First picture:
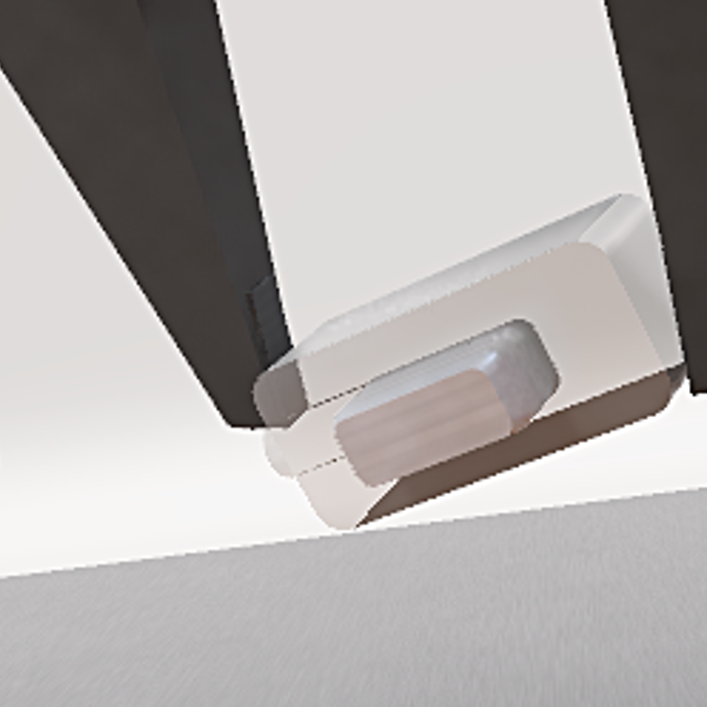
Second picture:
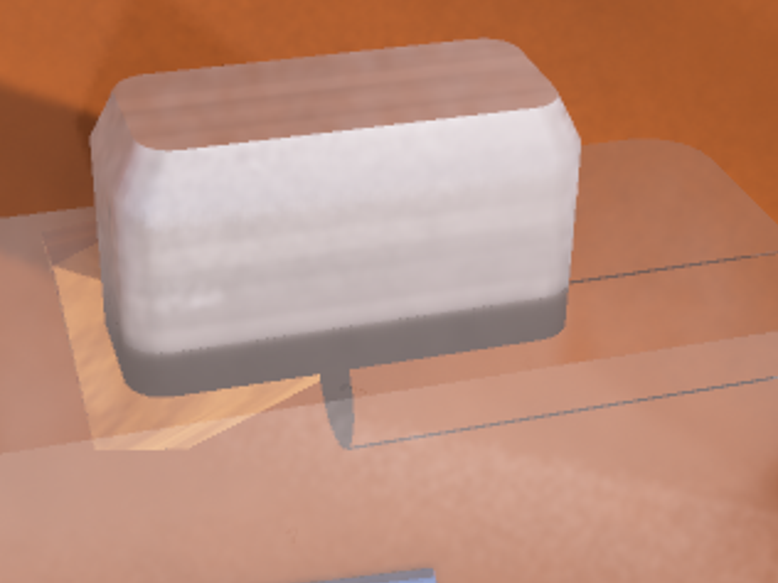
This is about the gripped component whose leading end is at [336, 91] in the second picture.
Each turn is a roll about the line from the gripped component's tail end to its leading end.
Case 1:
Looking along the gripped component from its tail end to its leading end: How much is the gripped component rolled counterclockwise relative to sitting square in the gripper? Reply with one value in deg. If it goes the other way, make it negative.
-16

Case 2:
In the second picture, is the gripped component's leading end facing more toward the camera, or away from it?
toward
